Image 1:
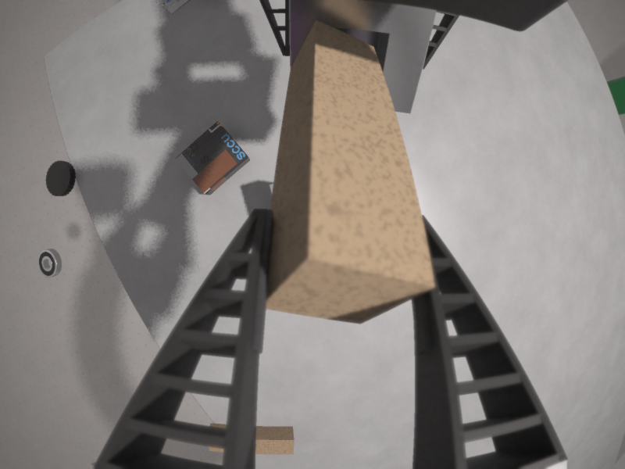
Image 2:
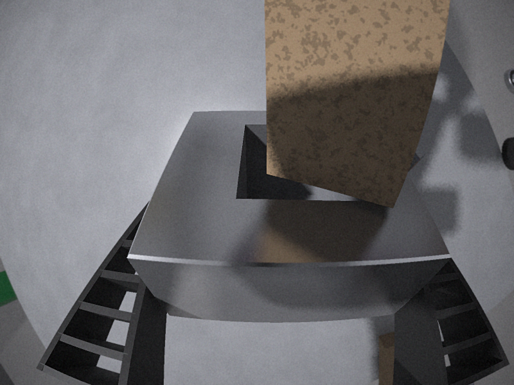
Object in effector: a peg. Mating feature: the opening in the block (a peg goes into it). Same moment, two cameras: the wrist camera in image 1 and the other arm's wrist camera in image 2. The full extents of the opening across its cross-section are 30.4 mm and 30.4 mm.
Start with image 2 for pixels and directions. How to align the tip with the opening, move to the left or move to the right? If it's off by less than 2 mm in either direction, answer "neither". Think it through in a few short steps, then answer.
Tip at (340, 156), opening at (305, 155)
Gap along the axis ≈ 0.8 mm
Pushed straight in, it lands at (339, 159)
Its miss has a component of 34.6 px to the right
Scale that way ≈ 4.17 px/mm
Offset = 34.6 / 4.17 = 8.3 mm
Final answer: Left
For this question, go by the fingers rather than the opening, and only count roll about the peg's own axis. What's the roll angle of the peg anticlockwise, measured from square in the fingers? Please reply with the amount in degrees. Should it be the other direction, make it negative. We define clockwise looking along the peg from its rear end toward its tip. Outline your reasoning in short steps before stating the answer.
Across its tip, its midline runs from (287, 144) to (394, 171)
Square in the fingers, that would run from (284, 155) to (389, 158)
So it's rolled about 24° clockwise
Final answer: -24
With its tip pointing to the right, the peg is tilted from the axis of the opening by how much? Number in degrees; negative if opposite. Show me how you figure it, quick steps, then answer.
Tip at (340, 156)
30 mm back along its center line: (358, 26)
If it were straight, that would be at (364, 28)
The difference has a component of 5.8 px to the left
At about 5.29 px/mm, that's 5.8 / 5.29 = 1.1 mm
Its rear end leans asin(1.1 / 30) = 2° that way, so its tip points to the right
Final answer: 2
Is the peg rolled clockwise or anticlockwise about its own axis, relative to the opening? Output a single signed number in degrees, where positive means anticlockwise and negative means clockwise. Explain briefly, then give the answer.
Across its tip, its midline runs from (287, 144) to (394, 171)
Matched to the opening, that would run from (284, 155) to (389, 158)
So it's rolled about 23° clockwise
Final answer: -23
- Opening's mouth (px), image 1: (350, 60)
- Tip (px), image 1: (331, 57)
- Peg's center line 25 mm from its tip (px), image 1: (332, 85)
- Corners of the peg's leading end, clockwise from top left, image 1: (316, 20), (373, 46), (343, 91), (290, 70)
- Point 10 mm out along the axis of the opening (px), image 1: (351, 70)
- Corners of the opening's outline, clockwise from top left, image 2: (245, 124), (348, 128), (384, 201), (235, 198)
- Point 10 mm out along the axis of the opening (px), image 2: (310, 117)
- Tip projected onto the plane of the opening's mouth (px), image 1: (331, 57)
